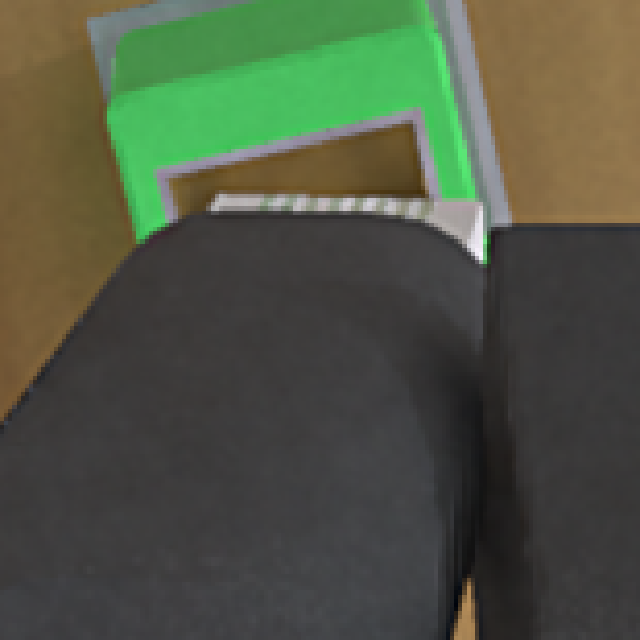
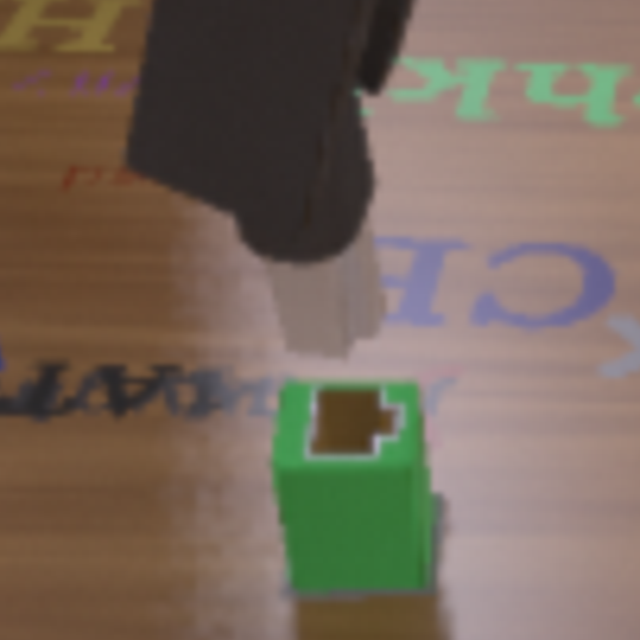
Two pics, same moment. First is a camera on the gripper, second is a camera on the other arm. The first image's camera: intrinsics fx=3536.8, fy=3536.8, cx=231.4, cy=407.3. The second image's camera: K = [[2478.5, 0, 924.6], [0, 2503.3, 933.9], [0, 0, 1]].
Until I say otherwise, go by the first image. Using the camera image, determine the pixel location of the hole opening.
(306,218)
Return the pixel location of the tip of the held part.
(351,270)
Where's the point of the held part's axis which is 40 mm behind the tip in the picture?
(210,560)
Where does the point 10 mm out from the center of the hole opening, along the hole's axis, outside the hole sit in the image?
(312,268)
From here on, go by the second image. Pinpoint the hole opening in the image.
(345,421)
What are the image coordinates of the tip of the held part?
(332,319)
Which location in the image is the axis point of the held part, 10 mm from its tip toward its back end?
(316,248)
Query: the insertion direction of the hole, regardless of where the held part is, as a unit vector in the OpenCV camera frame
[-0.05, 0.66, 0.75]
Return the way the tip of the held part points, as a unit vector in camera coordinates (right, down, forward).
[-0.04, 0.53, 0.85]
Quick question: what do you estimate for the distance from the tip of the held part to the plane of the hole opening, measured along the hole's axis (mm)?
12.2 mm
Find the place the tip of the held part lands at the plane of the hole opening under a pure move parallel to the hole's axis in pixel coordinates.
(346,412)
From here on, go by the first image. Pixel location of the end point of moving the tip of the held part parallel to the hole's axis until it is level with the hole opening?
(340,208)
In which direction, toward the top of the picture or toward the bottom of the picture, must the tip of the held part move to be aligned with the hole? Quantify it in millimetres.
Down, 0.5 mm
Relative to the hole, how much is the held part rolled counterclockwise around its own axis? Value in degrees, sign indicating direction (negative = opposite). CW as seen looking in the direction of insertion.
-13
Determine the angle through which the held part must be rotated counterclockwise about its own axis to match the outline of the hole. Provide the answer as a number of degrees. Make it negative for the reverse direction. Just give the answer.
13
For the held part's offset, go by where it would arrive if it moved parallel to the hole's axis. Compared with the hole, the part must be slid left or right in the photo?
Left
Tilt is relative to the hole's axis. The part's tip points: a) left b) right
b
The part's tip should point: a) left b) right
a
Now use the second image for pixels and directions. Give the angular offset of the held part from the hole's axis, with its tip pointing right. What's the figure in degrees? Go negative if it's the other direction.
3
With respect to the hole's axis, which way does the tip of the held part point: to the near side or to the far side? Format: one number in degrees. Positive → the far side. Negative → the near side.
8
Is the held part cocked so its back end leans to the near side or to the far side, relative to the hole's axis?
Near side
